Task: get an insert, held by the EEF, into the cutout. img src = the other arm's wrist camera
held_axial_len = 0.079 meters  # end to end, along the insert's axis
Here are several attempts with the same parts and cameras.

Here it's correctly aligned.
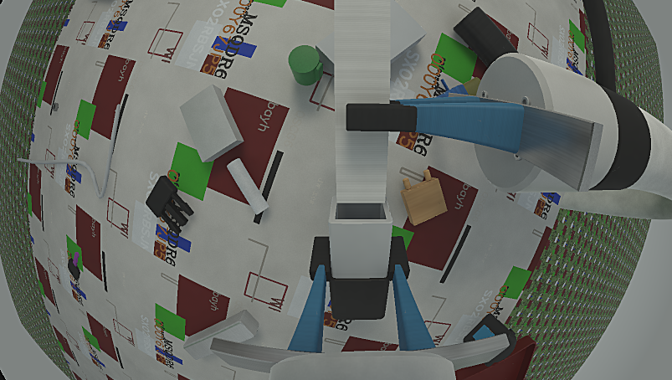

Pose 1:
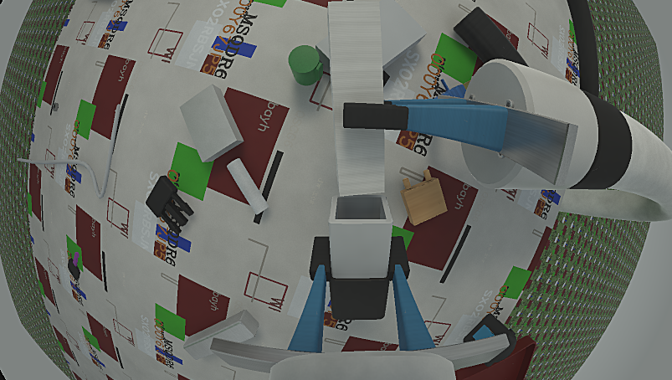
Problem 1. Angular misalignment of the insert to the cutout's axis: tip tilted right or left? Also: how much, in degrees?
3 degrees right
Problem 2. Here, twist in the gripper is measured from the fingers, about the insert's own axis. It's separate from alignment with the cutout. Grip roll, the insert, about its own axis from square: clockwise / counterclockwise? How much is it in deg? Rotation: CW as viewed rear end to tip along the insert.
4 degrees counterclockwise
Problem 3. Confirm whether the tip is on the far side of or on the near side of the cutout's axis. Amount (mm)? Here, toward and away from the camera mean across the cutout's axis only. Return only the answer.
7.5 mm to the far side
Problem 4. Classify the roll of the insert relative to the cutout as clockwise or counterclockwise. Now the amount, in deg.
6 degrees counterclockwise
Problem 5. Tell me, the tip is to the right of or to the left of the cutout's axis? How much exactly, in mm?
0.5 mm left

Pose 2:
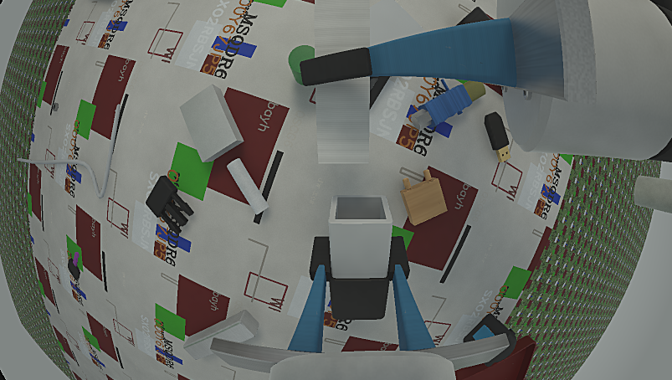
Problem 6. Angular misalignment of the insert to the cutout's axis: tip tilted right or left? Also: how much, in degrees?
0 degrees
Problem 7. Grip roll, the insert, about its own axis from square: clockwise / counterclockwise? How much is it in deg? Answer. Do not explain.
21 degrees counterclockwise
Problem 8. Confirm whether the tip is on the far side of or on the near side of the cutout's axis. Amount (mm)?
1.8 mm to the far side
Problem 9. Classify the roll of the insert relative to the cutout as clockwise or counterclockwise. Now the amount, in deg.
1 degree clockwise
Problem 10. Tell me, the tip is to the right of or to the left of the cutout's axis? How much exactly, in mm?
6.7 mm left

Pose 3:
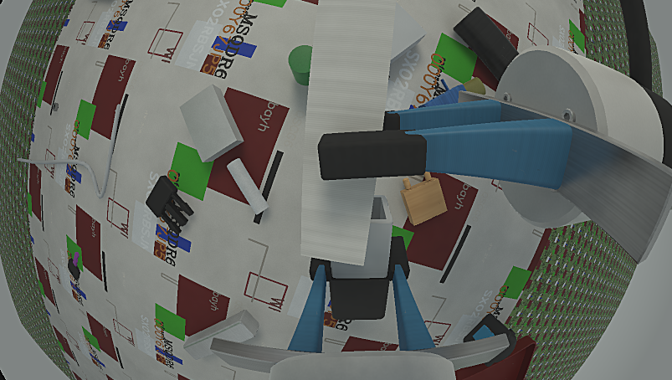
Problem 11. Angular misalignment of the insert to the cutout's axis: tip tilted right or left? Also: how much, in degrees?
6 degrees left
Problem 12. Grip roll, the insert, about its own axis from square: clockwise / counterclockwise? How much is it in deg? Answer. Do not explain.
8 degrees clockwise
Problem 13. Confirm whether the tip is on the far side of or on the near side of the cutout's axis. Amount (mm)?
30.7 mm to the near side
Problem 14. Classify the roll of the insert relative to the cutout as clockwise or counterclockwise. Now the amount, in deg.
7 degrees clockwise
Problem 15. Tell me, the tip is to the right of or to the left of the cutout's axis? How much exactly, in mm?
8.7 mm left

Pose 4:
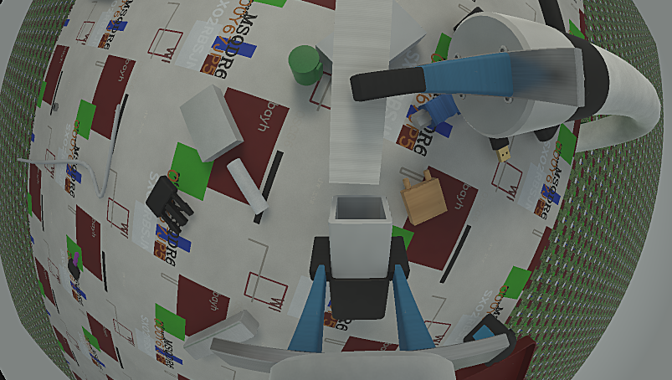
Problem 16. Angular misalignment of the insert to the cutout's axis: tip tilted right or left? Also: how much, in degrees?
3 degrees left
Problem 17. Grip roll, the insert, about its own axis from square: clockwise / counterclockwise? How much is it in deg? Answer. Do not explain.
13 degrees clockwise
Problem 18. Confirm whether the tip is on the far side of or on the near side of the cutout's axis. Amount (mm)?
0.1 mm to the far side
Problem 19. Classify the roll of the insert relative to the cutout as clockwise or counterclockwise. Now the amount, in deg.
1 degree counterclockwise
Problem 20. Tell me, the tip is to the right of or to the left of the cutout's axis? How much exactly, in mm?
2.9 mm left

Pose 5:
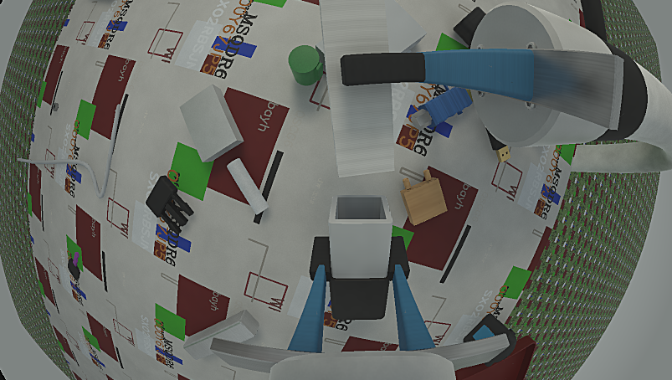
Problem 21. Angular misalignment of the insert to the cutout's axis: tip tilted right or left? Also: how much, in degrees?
5 degrees right
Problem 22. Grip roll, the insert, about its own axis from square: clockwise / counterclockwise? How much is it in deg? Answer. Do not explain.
0 degrees
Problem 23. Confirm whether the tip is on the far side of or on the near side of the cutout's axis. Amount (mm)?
8.9 mm to the near side
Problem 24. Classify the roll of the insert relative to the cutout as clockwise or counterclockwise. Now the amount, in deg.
7 degrees counterclockwise
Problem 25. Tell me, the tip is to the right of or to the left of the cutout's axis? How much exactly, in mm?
0.8 mm right

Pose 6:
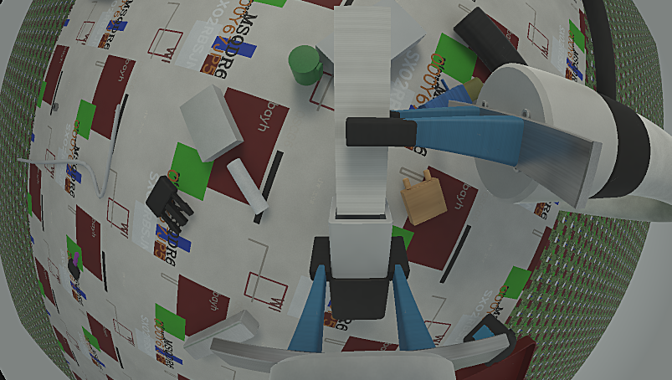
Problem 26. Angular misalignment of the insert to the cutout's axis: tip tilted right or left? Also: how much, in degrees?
0 degrees
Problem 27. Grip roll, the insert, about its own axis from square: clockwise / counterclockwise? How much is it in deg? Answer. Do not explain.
0 degrees
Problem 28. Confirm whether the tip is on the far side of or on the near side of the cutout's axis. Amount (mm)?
0.9 mm to the near side
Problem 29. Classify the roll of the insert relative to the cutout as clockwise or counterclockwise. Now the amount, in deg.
0 degrees
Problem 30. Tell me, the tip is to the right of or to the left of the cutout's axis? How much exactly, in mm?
0.0 mm

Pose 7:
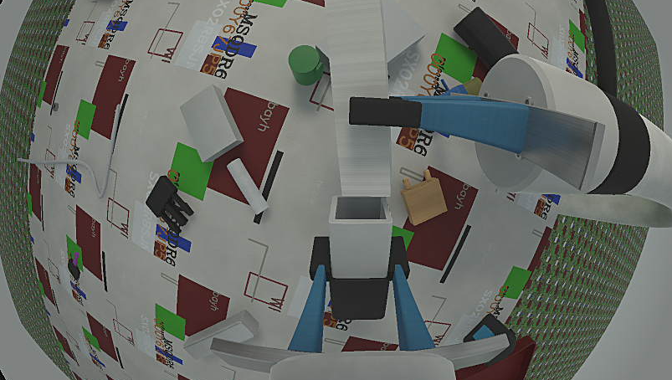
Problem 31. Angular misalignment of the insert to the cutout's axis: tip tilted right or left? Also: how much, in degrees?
4 degrees right
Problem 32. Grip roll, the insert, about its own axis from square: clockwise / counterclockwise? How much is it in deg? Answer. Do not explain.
10 degrees clockwise
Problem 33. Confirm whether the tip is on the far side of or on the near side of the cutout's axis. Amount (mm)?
0.4 mm to the far side
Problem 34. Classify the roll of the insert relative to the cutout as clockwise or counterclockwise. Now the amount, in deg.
10 degrees clockwise
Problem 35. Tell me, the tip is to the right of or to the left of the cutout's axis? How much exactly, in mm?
3.6 mm right
